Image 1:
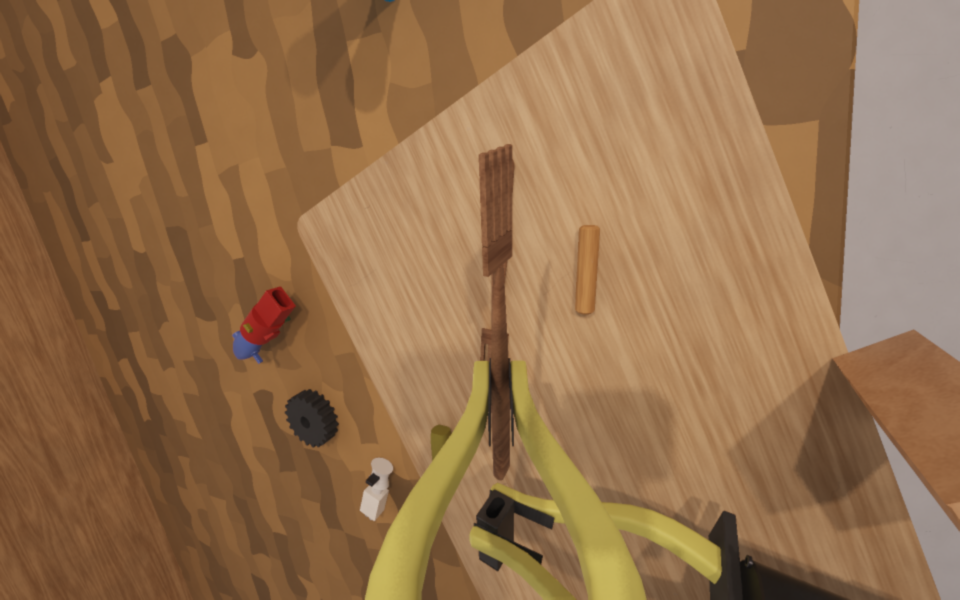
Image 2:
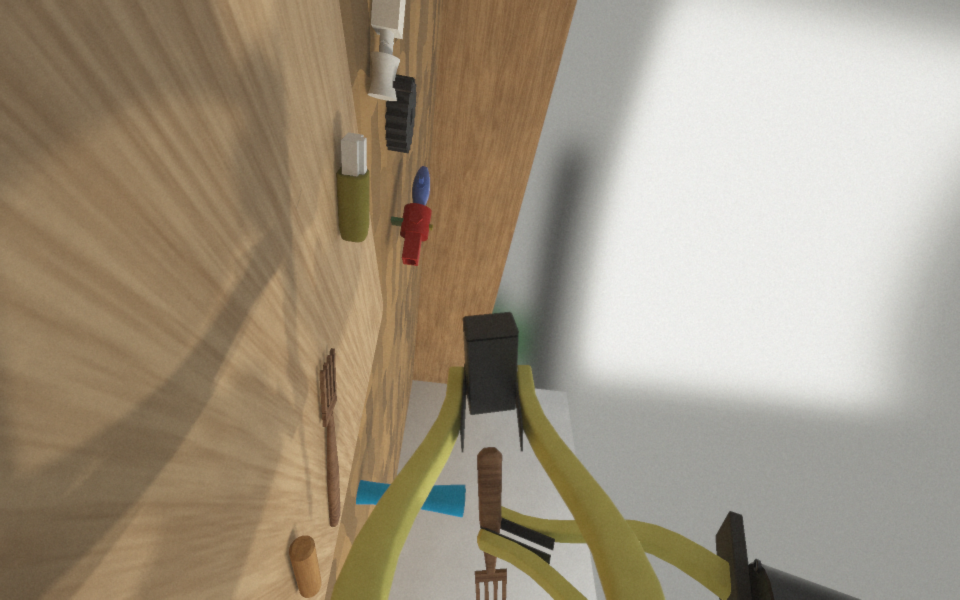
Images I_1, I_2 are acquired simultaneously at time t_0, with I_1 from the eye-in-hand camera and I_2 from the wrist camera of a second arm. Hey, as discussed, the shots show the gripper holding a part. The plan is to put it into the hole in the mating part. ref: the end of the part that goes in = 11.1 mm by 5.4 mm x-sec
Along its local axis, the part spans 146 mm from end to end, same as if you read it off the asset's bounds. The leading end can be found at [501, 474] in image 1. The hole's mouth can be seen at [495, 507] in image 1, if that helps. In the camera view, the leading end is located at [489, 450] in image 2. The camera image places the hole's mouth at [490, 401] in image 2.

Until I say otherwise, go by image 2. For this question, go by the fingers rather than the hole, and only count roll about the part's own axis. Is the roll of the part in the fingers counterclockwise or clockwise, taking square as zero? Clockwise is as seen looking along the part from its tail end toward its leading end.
clockwise
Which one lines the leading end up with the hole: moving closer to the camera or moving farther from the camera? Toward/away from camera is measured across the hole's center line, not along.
farther
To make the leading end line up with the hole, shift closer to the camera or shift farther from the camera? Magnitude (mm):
3.5 mm farther
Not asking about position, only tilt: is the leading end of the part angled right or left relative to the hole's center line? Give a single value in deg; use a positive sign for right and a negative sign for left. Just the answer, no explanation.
0
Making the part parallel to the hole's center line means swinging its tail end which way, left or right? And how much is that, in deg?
0°
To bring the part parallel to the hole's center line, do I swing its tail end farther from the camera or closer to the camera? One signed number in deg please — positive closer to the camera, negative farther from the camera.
0
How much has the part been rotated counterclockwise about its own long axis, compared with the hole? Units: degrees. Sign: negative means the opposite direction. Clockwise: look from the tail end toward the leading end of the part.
4
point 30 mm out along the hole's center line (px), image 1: [494, 467]
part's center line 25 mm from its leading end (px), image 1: [501, 437]
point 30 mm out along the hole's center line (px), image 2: [490, 449]
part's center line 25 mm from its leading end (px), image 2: [489, 485]
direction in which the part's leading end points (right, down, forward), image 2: [-0.02, -0.84, -0.54]
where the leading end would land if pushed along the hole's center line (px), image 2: [489, 408]
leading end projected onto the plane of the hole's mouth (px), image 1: [502, 509]
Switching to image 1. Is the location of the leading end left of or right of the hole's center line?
right
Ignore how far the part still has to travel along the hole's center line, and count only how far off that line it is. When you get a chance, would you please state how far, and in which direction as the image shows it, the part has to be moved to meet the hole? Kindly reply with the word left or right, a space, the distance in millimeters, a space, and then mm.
left 3.5 mm
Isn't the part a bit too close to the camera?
Yes
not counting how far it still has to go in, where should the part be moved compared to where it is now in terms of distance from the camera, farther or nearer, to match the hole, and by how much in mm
farther, 0.8 mm
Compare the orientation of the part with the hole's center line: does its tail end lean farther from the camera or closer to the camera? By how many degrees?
0°
